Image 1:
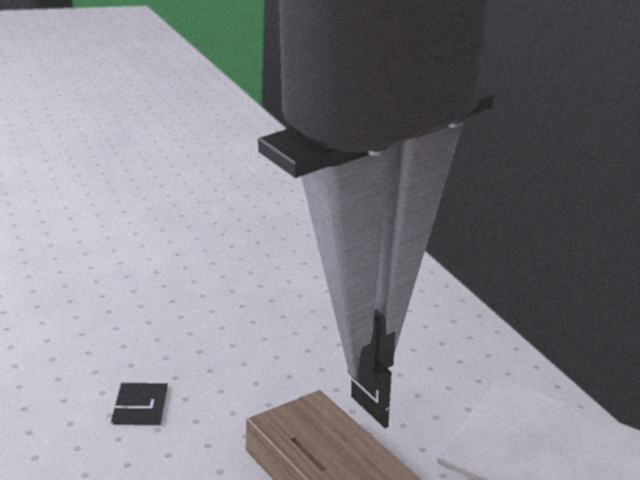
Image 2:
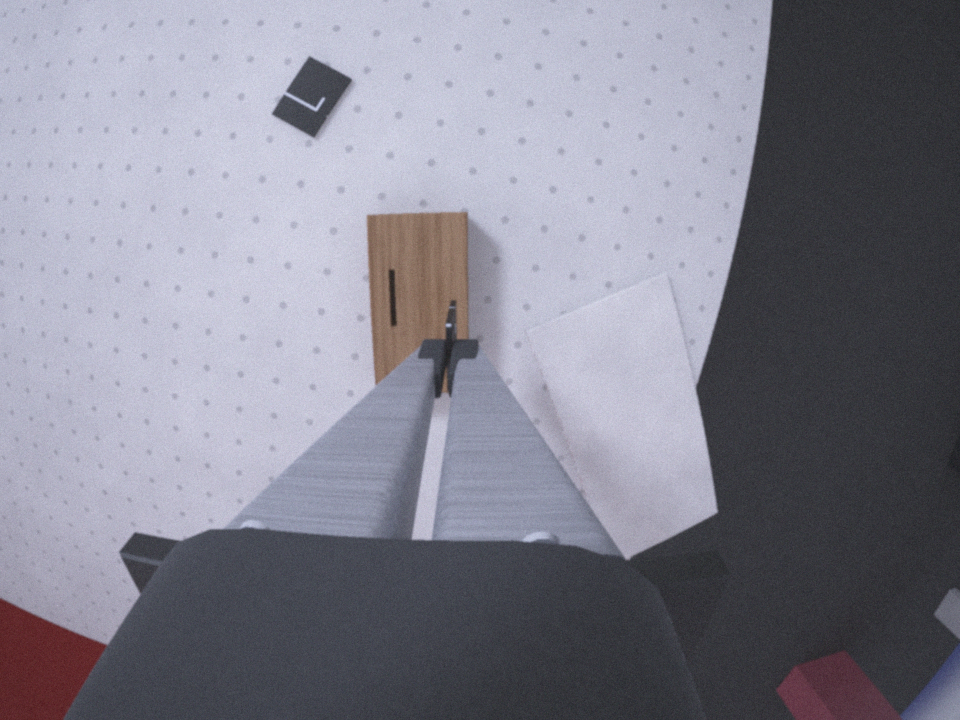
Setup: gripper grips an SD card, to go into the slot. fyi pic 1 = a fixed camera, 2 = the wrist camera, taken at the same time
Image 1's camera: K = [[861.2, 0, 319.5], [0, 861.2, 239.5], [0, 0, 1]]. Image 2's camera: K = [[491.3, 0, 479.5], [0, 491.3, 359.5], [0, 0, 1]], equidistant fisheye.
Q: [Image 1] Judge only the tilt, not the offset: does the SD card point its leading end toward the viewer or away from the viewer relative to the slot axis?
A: Away
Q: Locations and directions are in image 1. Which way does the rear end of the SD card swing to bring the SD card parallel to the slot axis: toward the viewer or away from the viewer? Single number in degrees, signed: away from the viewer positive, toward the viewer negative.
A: 7
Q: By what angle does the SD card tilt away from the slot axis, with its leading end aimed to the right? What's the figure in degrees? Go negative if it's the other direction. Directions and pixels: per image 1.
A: 3
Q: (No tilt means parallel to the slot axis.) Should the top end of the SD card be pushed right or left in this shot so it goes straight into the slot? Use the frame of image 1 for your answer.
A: Right.
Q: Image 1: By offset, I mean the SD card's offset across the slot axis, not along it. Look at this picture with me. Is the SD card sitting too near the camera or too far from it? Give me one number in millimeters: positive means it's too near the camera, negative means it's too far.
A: -8.3 mm
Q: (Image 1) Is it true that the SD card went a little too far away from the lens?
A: Yes
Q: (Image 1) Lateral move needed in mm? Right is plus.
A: -25.2 mm
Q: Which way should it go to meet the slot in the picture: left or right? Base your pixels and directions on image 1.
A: Left
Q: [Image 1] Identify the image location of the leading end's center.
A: (369, 411)
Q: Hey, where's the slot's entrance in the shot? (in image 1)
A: (308, 453)
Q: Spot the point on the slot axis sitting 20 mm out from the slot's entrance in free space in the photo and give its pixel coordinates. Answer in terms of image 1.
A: (310, 417)
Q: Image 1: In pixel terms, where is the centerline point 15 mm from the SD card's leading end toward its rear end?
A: (370, 386)
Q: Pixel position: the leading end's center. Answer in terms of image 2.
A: (454, 329)
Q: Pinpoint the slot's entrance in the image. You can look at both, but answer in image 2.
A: (392, 298)
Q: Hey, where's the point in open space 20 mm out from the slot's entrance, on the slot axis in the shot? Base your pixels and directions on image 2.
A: (389, 307)
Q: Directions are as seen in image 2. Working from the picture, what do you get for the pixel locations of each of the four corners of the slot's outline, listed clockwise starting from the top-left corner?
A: (388, 269), (394, 269), (397, 326), (390, 326)
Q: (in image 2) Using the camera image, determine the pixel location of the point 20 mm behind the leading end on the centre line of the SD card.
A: (451, 346)
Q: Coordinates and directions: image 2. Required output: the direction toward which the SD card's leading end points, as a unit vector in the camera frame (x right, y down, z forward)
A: [0.00, -0.36, 0.93]
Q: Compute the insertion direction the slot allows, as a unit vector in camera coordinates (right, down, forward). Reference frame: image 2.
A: [-0.12, -0.29, 0.95]
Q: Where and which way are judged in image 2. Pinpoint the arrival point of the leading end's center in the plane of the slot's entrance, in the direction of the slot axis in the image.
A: (451, 318)
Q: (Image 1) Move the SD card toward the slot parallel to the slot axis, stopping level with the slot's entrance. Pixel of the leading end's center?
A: (365, 446)
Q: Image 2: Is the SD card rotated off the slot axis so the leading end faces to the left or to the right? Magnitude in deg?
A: 7° right
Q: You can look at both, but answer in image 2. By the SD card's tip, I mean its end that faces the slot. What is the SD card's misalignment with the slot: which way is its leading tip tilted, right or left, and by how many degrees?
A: Right, 7 degrees
